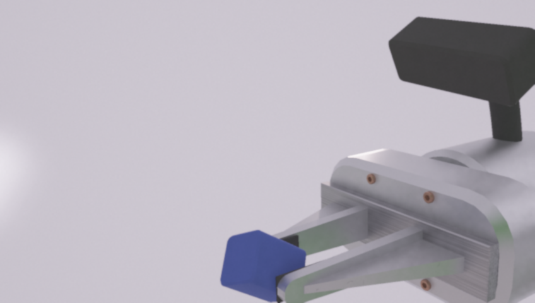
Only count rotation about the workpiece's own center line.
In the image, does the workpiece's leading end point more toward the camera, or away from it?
toward
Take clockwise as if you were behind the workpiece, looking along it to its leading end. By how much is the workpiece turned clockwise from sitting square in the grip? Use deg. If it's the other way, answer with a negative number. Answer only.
28
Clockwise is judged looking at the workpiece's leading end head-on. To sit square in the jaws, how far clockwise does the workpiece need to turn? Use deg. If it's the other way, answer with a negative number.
28
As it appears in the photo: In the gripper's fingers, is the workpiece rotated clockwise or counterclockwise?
counterclockwise
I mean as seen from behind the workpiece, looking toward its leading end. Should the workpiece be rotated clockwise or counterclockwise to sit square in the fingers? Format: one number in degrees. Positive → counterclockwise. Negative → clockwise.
28
